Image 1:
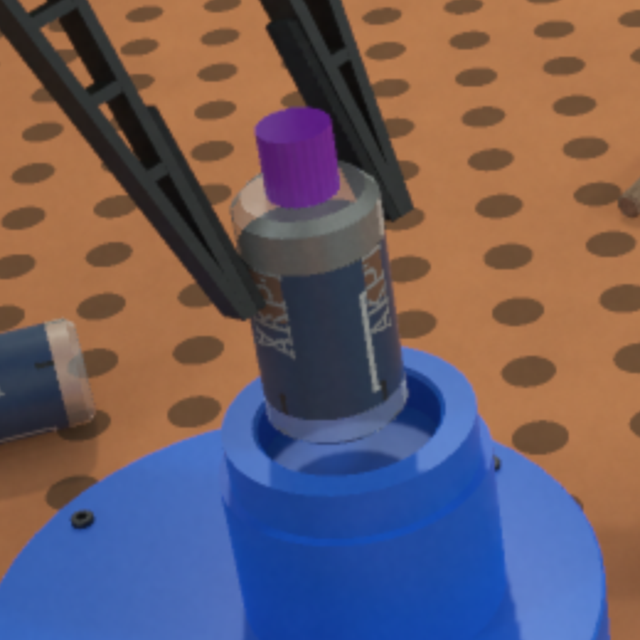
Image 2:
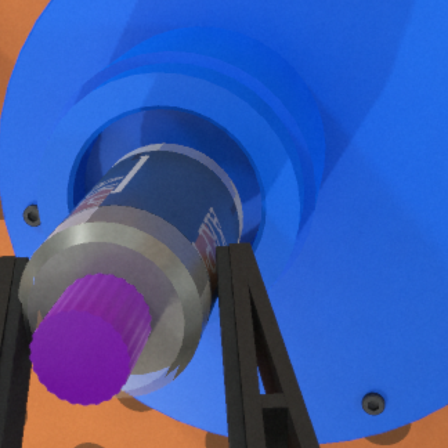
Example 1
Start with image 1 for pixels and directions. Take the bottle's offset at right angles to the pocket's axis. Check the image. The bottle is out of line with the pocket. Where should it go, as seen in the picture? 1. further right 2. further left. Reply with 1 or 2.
1

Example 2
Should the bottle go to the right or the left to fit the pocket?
It should go to the right.

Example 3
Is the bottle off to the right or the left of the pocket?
It's off to the left.
